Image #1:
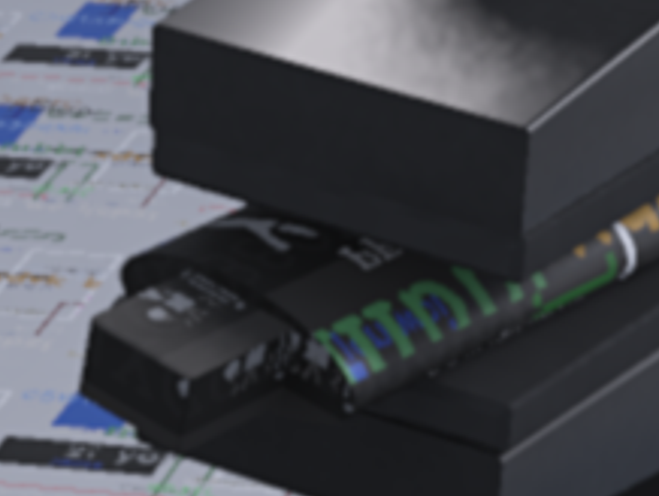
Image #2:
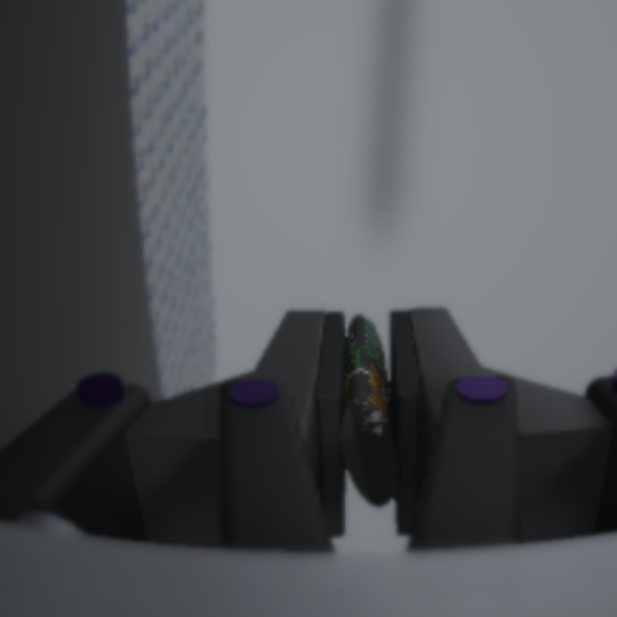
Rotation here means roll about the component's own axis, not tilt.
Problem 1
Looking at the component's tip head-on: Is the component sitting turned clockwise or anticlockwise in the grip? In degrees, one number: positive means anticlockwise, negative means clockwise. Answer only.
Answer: -9
